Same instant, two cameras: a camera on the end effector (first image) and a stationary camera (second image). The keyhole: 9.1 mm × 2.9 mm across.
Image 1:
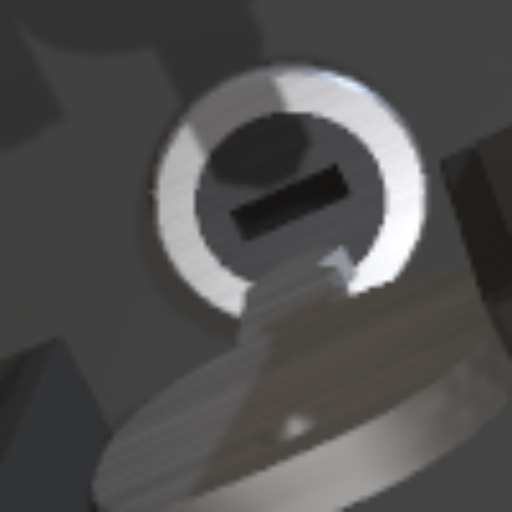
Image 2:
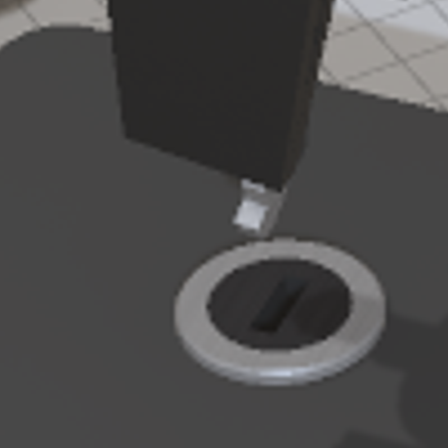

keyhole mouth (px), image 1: (290, 203)
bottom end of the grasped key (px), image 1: (307, 270)
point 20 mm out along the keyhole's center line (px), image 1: (303, 308)
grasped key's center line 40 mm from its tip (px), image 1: (305, 467)
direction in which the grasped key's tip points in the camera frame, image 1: [0.05, -0.23, 0.97]
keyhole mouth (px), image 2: (279, 304)
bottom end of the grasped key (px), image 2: (257, 228)
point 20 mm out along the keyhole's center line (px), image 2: (270, 144)
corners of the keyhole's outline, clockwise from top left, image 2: (285, 274), (311, 280), (274, 334), (248, 328)
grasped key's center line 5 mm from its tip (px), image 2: (261, 190)
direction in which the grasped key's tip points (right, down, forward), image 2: [-0.09, 0.64, 0.77]
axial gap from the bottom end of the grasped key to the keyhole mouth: 9 mm
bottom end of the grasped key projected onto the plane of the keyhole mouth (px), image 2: (261, 299)
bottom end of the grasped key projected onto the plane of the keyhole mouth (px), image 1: (301, 225)
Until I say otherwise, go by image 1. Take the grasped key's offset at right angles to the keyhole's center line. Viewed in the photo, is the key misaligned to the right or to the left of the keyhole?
Right
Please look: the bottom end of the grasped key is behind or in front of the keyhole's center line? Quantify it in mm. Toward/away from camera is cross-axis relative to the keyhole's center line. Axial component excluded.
behind, 2 mm
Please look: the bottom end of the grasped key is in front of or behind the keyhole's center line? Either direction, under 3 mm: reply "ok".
ok
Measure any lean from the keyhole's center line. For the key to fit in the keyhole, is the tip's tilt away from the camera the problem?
Yes
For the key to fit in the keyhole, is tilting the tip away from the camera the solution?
No
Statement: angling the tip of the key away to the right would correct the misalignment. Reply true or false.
false
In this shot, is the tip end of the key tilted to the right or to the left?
It's tilted to the right.
